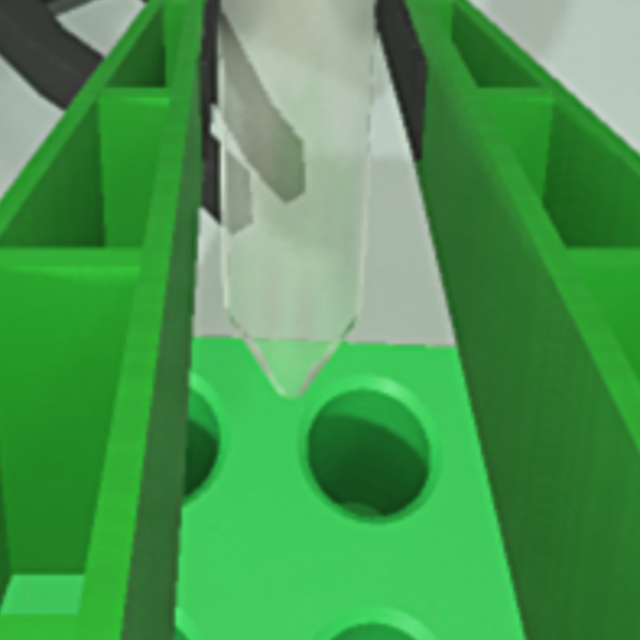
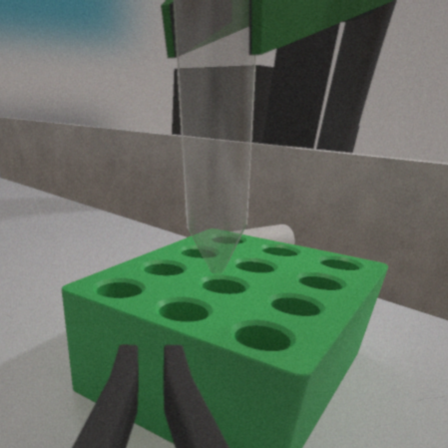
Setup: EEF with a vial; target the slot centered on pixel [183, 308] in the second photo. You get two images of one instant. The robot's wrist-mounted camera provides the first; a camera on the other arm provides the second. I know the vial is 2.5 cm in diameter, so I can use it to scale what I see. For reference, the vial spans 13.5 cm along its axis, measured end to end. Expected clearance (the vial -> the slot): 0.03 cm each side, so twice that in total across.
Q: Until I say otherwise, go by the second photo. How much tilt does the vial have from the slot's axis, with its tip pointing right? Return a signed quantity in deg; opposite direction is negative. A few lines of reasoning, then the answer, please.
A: Tip at [217, 270]
50 mm back along its center line: [216, 151]
If it were straight, that would be at [230, 145]
The difference has a component of 14.4 px left
At about 2.67 px/mm, that's 14.4 / 2.67 = 5.4 mm
Its back end leans asin(5.4 / 50) = 6° that way, so its tip points right
=> 6
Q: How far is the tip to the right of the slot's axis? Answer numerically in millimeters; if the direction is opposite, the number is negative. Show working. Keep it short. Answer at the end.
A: Tip at [217, 270], slot at [183, 308]
Gap along the axis ≈ 24.0 mm
Pushed straight in, it lands at [211, 317]
Its miss has a component of 28.7 px right
Scale that way ≈ 2.01 px/mm
Offset = 28.7 / 2.01 = 14.3 mm
=> 14.3
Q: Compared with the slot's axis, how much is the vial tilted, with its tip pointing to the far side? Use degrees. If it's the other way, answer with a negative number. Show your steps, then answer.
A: If it were straight, the vial would be seen about 71° from end-on
It's seen about 58° from end-on
Its back end leans 71 - 58 = 13° to the near side, so its tip points to the far side
=> 13
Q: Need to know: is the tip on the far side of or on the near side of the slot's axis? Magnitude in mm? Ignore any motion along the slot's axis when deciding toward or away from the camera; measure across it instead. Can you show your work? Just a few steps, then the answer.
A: The second photo: tip at [217, 270], slot at [183, 308]
The first photo: tip at [291, 384], slot at [369, 445]
Let g be the gap along the axis, d the offset away from the second photo's camera, and s the offset to the right in the second photo
s ≈ 14.3 mm
In the second photo it looks 18.2 mm out along the axis: 0.91 g + 0.42 d - 0.02 s = 18.2
In the first photo it looks 7.1 mm out along the axis: 0.41 g - 0.7 d - 0.59 s = 7.1
Solving: g = 24.1 mm, d = -8.1 mm
=> near side, 8.1 mm
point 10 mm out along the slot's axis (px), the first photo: [372, 422]
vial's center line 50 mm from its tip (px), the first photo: [294, 174]
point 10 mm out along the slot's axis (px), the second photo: [185, 290]
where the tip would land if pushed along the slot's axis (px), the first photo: [288, 441]
